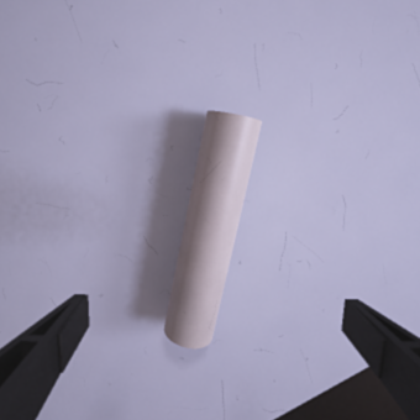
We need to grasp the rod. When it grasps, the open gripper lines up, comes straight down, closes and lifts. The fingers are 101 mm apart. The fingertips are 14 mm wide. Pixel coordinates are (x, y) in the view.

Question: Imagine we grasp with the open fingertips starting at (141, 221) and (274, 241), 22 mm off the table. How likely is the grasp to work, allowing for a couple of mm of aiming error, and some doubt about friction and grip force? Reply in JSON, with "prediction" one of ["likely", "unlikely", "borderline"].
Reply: {"prediction": "likely"}
